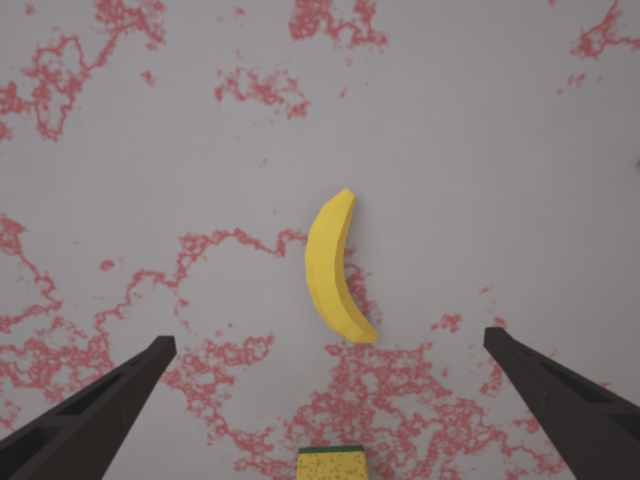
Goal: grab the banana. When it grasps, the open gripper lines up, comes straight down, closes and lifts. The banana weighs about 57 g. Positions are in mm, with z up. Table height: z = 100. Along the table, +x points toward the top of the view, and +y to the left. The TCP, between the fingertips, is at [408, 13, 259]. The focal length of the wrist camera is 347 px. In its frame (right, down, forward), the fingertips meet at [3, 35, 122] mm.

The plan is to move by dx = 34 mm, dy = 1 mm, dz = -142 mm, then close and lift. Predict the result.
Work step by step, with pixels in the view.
Open fingertips: [248, 195] and [398, 191]
Their height above the table: 18 mm
Way in: clear.
Between the pads: nothing. They close 6 mm short of it.
Answer: The fingers miss it, and close on air.
